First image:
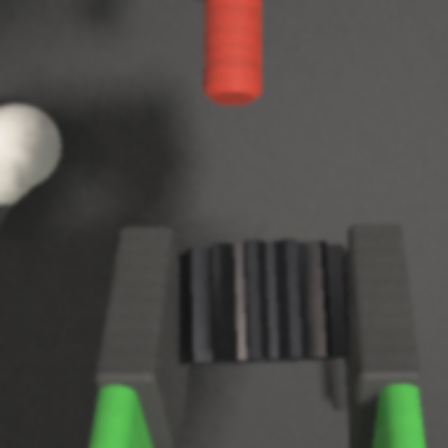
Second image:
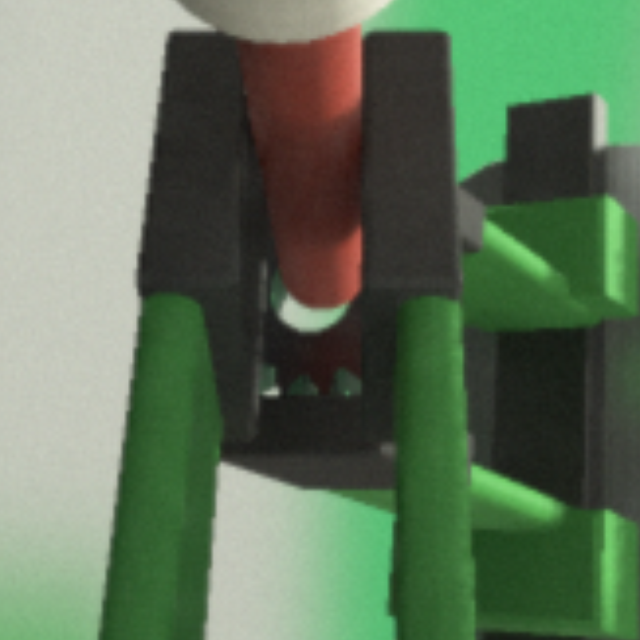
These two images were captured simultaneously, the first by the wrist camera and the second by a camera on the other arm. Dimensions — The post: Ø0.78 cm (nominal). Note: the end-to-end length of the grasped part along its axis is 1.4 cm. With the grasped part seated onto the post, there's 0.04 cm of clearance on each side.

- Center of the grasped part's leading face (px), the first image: (262, 253)
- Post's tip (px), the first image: (232, 98)
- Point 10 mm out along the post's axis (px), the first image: (232, 172)
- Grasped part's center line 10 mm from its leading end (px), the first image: (265, 331)
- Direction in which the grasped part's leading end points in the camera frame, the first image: [-0.04, -0.97, 0.23]
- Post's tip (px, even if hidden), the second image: (322, 272)
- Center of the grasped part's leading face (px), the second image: (310, 290)
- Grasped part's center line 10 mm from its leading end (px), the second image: (315, 311)
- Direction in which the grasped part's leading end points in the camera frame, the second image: [-0.04, -0.44, -0.90]
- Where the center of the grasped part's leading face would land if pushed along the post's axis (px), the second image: (302, 232)
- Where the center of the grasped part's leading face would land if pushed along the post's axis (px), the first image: (261, 103)

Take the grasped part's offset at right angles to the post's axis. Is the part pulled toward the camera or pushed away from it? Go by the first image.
pushed

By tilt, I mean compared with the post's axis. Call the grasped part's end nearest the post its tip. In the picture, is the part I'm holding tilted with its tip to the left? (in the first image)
Yes

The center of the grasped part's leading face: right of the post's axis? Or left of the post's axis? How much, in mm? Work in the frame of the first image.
Right, 4 mm
